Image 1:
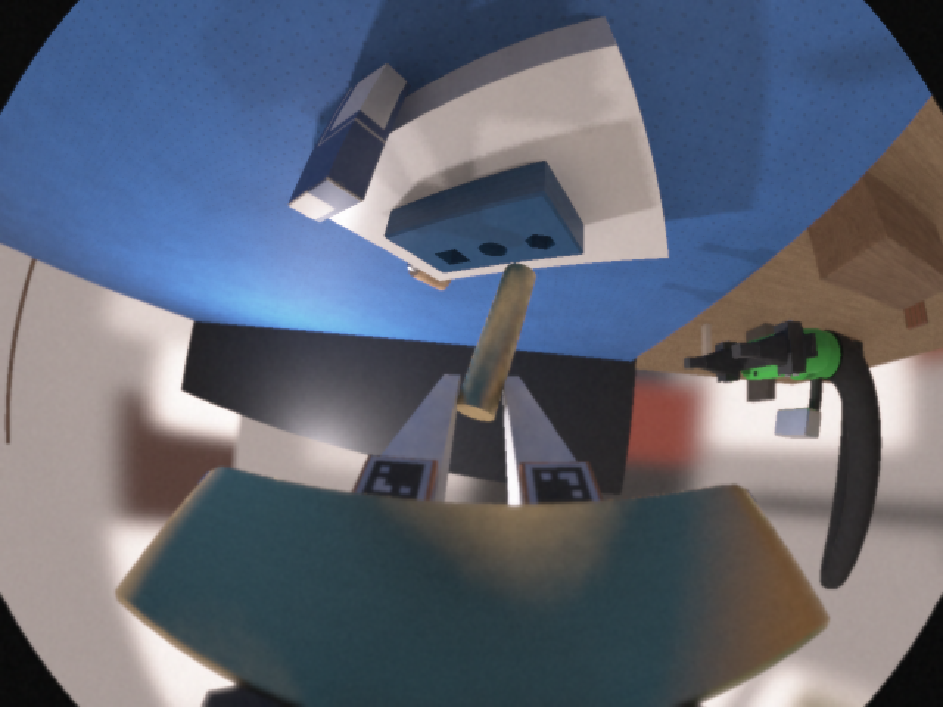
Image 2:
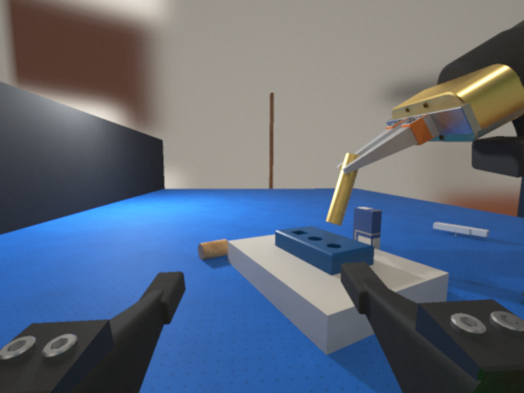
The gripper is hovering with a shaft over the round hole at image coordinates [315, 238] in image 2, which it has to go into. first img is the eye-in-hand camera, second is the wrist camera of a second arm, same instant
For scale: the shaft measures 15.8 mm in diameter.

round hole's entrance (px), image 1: (493, 249)
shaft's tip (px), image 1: (520, 274)
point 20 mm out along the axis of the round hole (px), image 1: (488, 282)
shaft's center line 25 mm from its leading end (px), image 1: (506, 315)
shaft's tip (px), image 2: (333, 223)
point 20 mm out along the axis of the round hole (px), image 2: (315, 220)
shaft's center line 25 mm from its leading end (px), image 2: (340, 199)
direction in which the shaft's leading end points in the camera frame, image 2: [-0.30, 0.95, -0.04]
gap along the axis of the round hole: 20 mm
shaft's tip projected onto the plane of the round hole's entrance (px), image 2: (332, 243)
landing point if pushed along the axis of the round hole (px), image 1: (523, 239)

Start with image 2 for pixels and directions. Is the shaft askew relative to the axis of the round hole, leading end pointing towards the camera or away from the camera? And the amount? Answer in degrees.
13° towards

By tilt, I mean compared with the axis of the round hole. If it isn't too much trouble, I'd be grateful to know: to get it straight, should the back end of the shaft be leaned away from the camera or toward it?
Toward

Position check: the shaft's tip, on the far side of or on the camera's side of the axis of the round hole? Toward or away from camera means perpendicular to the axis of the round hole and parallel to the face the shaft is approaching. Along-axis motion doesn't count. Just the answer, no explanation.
camera's side

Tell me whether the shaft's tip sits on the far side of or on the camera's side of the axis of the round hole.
camera's side

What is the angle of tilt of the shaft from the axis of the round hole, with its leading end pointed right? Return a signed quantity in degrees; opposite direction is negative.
-15

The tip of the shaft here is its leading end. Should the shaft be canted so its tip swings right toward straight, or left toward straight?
Right

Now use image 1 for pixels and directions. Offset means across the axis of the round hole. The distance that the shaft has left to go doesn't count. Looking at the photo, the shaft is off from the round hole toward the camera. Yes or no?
Yes

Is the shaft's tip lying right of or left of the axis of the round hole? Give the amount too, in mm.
15 mm right

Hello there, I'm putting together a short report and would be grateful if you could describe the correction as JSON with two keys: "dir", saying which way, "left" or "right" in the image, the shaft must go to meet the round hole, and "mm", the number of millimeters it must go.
{"dir": "left", "mm": 15}
